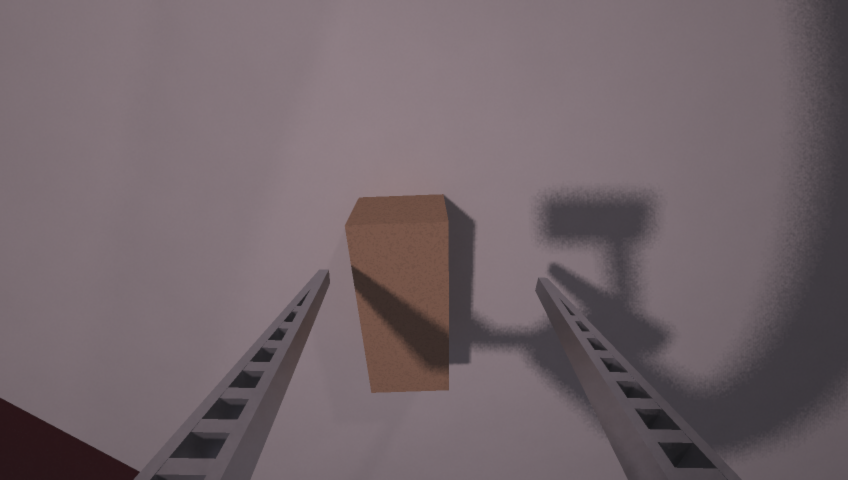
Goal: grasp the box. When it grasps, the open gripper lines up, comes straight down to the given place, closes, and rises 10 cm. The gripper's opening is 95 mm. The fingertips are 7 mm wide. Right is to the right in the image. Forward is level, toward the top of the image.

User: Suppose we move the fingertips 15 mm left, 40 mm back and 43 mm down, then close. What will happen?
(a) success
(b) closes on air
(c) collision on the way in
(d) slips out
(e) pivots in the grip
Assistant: a
